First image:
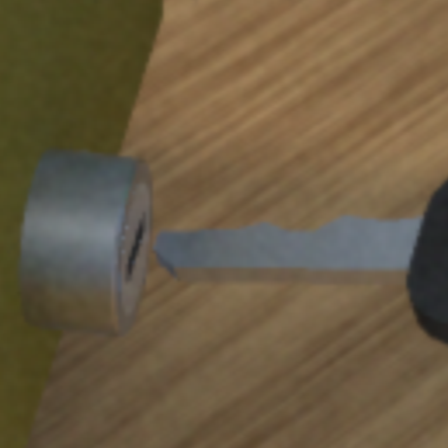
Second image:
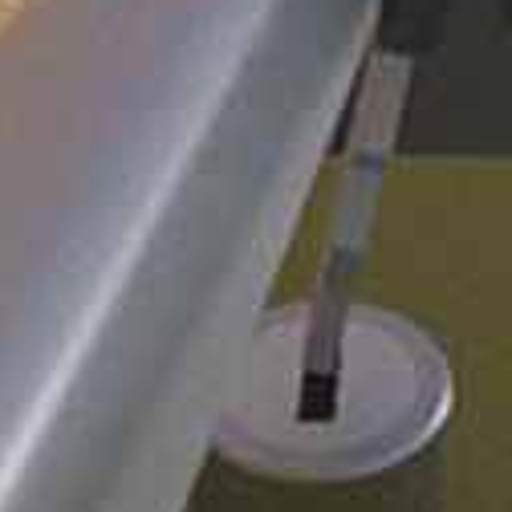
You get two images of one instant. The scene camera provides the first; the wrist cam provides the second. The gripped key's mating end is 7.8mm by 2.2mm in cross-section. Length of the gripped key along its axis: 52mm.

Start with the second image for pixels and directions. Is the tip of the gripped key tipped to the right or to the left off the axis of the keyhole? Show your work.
Tip at (318, 361)
20 mm back along its center line: (376, 118)
If it were straight, that would be at (309, 122)
The difference has a component of 66.8 px to the right
At about 15.15 px/mm, that's 66.8 / 15.15 = 4.4 mm
Its back end leans asin(4.4 / 20) = 13° that way, so its tip points to the left
Answer: left
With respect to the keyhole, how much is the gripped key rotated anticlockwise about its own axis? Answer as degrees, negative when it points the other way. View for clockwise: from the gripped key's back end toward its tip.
1
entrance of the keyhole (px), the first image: (135, 248)
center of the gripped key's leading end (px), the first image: (158, 247)
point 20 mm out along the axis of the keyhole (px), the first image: (325, 271)
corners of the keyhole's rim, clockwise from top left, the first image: (142, 211), (144, 230), (127, 285), (125, 267)
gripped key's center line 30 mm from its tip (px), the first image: (437, 249)
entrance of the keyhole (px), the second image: (319, 381)
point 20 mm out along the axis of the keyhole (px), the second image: (311, 146)
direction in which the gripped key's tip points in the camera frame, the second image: [-0.22, 0.91, 0.36]
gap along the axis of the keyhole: 2.4 mm
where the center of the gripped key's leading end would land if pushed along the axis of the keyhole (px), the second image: (318, 387)
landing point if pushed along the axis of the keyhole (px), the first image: (136, 244)
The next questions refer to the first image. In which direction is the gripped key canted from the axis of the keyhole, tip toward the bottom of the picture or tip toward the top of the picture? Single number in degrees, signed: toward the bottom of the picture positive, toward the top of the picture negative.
6
